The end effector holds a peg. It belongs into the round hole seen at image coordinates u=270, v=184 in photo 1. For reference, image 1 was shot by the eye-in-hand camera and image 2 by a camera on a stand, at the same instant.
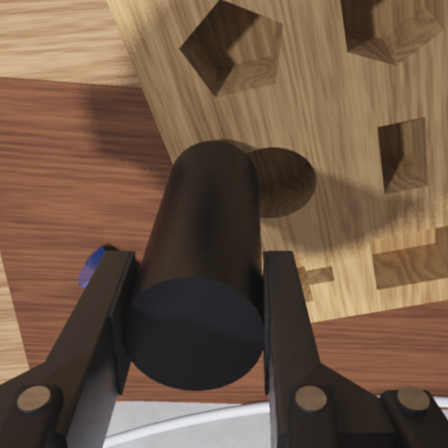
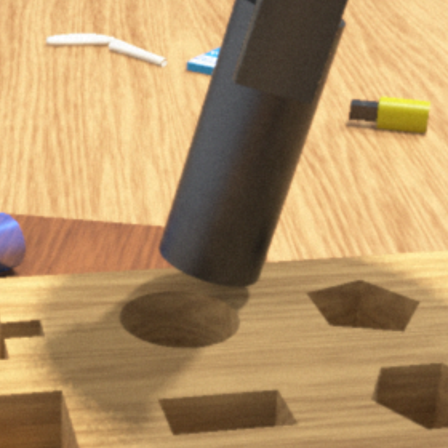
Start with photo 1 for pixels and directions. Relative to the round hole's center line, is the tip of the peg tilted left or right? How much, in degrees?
Right, 1°

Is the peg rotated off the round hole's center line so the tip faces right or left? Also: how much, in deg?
Right, 1°

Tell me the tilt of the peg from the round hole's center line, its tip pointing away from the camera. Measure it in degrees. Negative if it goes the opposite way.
14

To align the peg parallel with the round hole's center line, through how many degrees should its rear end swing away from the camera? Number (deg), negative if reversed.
14

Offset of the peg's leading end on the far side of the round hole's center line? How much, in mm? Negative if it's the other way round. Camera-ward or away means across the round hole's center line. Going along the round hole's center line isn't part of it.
-8.4

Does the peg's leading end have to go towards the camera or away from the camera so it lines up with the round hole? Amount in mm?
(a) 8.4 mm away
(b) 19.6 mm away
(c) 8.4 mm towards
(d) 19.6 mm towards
a
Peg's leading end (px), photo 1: [214, 182]
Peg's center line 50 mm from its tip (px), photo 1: [202, 268]
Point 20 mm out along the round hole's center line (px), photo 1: [274, 223]
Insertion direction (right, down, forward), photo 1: [-0.03, -0.61, 0.79]
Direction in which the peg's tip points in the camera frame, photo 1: [0.00, -0.40, 0.92]
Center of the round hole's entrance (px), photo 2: [179, 318]
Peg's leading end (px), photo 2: [209, 261]
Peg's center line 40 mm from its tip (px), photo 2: [251, 129]
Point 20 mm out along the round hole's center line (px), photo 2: [182, 250]
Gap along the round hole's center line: 7.9 mm
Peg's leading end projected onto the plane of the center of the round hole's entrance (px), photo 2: [207, 286]
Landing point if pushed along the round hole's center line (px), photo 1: [214, 167]
